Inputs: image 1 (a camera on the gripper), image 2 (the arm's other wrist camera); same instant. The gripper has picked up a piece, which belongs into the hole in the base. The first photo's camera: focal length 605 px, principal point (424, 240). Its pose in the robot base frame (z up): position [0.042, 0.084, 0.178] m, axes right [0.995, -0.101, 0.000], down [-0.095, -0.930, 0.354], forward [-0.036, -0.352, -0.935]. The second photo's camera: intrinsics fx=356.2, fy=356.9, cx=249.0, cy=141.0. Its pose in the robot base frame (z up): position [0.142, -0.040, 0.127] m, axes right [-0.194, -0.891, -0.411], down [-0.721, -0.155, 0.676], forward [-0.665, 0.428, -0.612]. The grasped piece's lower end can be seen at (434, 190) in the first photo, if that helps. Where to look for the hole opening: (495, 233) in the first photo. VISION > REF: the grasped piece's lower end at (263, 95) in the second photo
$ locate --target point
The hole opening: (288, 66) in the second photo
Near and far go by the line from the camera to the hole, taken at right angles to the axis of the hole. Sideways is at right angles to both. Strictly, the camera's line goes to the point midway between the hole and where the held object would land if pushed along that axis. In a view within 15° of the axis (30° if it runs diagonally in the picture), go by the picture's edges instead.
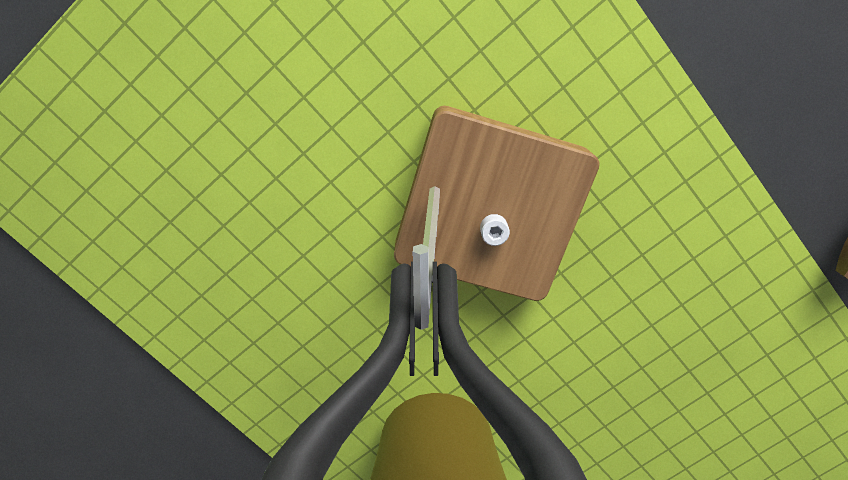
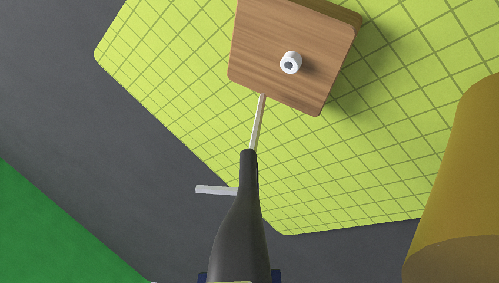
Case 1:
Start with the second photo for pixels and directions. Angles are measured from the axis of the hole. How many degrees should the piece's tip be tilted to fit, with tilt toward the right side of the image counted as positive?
15°
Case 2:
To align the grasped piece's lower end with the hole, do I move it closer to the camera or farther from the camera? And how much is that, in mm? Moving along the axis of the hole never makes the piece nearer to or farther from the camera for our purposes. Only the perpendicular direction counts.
23.5 mm closer
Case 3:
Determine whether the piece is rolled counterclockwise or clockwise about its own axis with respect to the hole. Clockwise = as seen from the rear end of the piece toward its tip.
Counterclockwise
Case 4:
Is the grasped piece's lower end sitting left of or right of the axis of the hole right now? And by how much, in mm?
2.8 mm left
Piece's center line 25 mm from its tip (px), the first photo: (429, 238)
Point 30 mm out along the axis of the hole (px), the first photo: (508, 271)
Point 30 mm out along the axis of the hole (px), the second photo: (262, 107)
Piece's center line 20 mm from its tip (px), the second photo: (257, 124)
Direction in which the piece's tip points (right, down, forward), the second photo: [0.15, -0.76, 0.63]
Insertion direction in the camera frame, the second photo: [0.41, -0.68, 0.61]
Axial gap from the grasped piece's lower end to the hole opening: 0.6 mm
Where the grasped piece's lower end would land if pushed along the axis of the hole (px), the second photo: (263, 94)
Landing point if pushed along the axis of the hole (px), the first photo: (434, 190)
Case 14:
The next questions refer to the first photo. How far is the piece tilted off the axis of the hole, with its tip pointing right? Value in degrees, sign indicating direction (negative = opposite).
+7
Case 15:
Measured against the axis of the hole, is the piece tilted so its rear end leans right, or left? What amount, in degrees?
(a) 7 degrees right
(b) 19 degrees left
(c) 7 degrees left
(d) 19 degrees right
c
